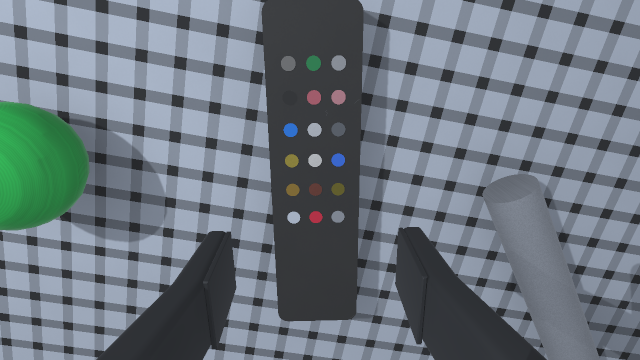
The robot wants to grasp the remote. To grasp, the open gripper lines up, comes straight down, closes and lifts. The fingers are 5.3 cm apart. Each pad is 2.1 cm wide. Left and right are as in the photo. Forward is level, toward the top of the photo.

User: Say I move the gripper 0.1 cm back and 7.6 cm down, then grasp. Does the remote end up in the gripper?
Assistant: No.

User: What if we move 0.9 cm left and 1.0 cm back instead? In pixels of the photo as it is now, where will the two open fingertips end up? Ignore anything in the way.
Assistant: [209, 287] and [368, 283]

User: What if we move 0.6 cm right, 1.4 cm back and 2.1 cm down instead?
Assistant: [261, 263] and [396, 260]

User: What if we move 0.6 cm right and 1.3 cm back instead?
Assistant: [254, 293] and [411, 290]

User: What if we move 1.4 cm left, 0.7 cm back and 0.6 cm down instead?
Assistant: [196, 270] and [350, 267]
